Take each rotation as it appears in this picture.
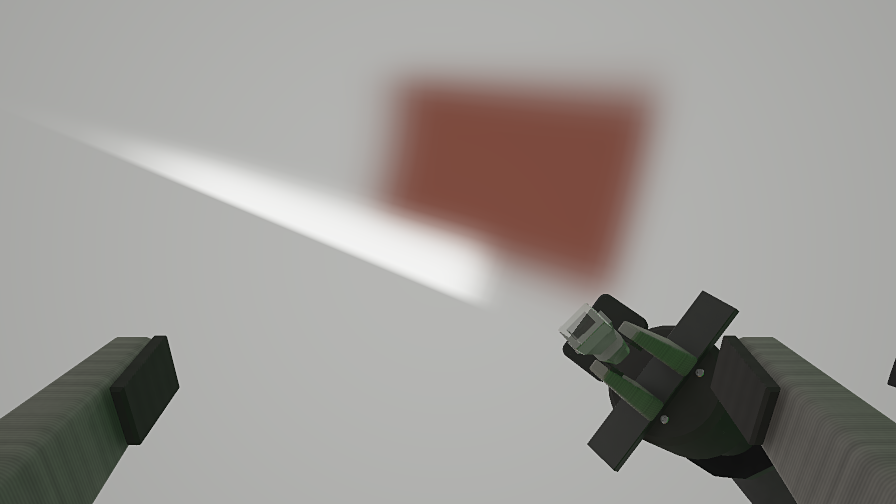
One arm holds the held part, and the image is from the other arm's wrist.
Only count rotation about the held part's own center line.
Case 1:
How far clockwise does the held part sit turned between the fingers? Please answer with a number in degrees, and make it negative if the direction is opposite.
9
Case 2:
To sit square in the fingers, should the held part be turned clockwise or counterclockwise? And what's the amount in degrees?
9° counterclockwise
